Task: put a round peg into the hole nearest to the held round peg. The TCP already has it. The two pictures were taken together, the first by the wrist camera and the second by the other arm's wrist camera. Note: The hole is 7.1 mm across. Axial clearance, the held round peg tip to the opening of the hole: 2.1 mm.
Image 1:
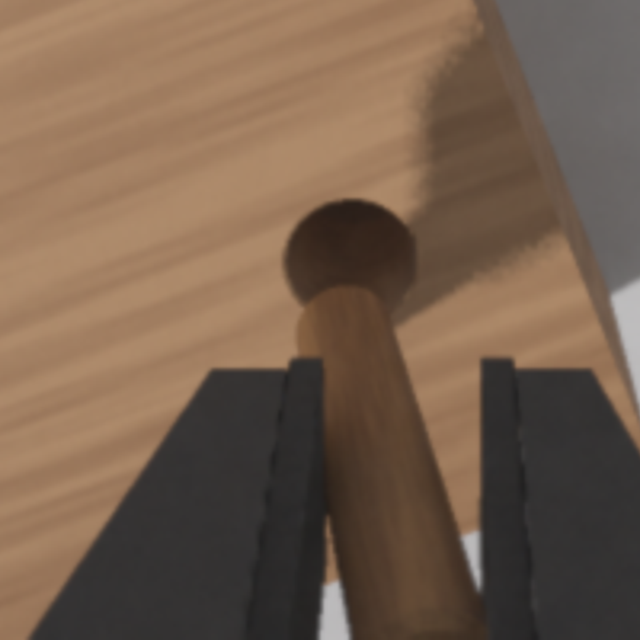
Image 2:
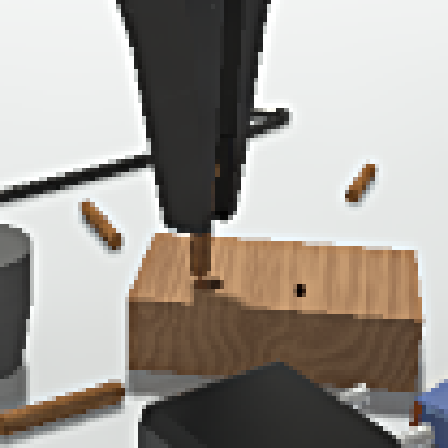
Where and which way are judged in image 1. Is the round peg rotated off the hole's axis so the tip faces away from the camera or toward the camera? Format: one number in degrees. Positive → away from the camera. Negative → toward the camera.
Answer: 7

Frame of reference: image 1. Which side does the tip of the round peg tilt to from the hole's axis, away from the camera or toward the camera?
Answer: away

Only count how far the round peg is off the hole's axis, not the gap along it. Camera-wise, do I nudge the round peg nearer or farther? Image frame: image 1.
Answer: nearer

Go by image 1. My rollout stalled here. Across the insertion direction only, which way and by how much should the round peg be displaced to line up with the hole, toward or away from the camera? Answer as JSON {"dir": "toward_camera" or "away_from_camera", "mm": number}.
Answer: {"dir": "toward_camera", "mm": 2.7}

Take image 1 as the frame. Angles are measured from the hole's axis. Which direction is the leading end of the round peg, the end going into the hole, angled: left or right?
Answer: left

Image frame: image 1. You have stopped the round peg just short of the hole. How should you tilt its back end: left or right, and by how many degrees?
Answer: Left, 7°

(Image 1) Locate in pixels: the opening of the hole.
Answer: [351, 261]

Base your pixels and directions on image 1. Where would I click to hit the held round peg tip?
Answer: [343, 328]

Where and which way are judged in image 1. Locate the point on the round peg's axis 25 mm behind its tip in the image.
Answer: [411, 601]

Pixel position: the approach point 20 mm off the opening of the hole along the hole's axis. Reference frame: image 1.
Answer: [341, 492]

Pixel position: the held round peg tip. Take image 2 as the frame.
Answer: [199, 272]

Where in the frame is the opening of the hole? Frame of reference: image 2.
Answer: [208, 283]

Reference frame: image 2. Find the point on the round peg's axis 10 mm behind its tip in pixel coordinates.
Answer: [201, 236]

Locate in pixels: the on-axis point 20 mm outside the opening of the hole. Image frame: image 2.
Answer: [210, 204]

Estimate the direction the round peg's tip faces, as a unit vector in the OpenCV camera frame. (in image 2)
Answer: [0.01, 0.81, 0.59]

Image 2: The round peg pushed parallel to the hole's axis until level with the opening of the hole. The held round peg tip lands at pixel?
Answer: [199, 280]

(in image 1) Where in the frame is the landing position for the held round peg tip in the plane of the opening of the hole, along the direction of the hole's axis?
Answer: [344, 308]

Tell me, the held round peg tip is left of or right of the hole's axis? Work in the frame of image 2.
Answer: left
